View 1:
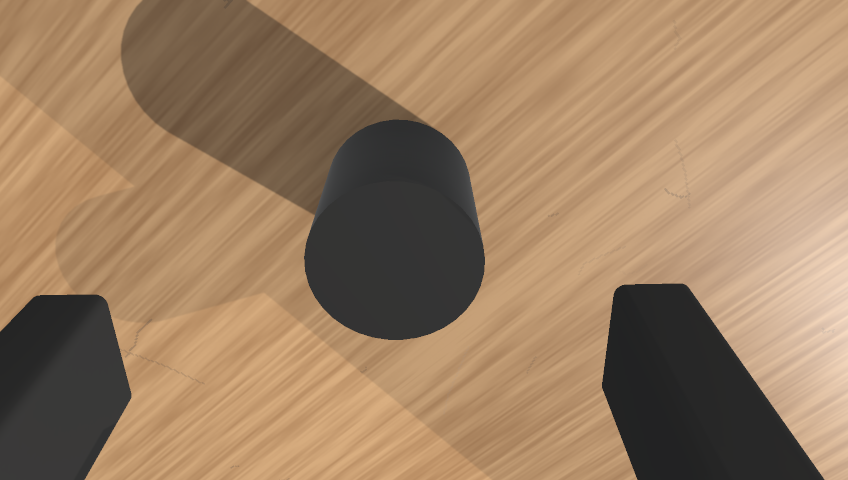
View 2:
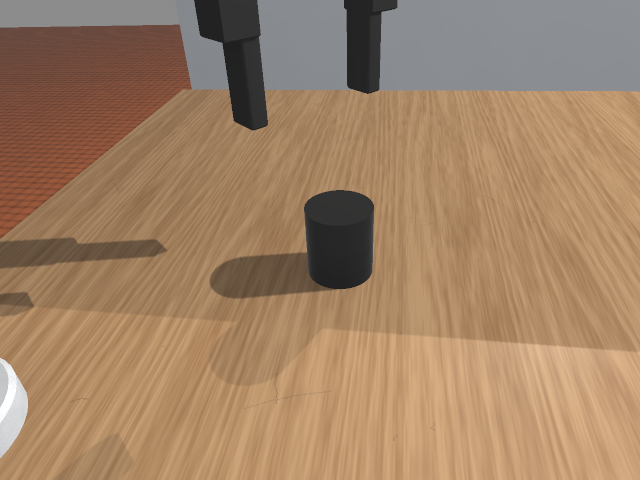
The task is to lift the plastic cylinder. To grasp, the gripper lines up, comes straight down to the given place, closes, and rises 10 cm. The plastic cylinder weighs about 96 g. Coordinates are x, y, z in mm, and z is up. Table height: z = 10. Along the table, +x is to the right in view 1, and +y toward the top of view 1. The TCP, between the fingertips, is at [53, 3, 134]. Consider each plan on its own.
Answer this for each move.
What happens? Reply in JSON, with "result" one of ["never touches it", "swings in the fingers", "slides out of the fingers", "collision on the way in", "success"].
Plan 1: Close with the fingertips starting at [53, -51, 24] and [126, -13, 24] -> {"result": "collision on the way in"}
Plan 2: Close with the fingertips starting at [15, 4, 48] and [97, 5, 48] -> {"result": "slides out of the fingers"}
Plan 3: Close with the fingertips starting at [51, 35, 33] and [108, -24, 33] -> {"result": "slides out of the fingers"}
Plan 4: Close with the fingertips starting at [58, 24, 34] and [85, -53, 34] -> {"result": "success"}
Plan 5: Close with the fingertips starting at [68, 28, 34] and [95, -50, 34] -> {"result": "slides out of the fingers"}
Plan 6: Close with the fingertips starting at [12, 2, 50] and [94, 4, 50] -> {"result": "slides out of the fingers"}
